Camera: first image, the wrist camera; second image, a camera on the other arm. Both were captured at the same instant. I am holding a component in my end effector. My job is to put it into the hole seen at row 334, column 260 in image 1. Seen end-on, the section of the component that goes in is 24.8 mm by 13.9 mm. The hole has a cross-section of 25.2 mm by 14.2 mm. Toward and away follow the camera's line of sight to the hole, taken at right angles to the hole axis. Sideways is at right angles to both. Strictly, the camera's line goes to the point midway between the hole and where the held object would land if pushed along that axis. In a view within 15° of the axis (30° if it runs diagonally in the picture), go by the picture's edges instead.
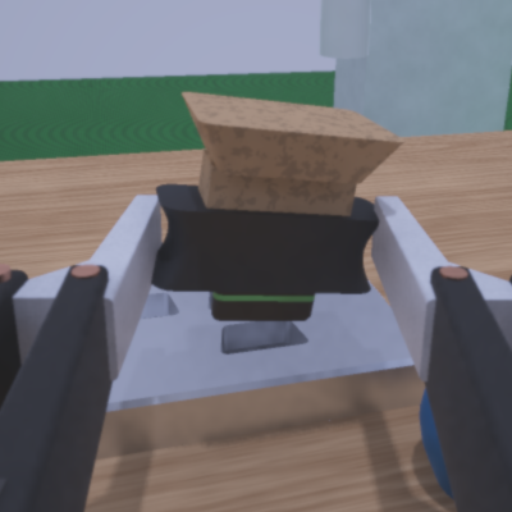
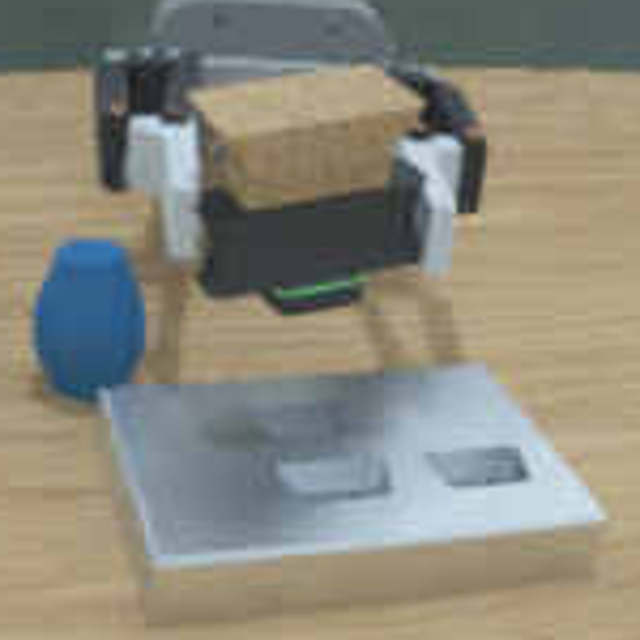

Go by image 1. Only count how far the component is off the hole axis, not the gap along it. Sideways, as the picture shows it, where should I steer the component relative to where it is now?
Further right
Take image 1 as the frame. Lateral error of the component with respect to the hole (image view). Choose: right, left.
Left
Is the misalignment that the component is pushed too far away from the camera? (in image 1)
No
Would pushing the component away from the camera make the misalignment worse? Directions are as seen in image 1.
No
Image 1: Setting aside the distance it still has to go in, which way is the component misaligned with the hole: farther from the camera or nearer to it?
Nearer
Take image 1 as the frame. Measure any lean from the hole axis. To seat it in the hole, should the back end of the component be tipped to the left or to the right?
left
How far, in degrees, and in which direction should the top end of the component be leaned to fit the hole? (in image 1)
8° to the left
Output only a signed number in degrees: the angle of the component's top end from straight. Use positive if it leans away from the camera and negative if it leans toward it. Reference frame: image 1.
2
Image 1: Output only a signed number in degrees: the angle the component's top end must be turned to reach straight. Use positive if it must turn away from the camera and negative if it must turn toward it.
-2
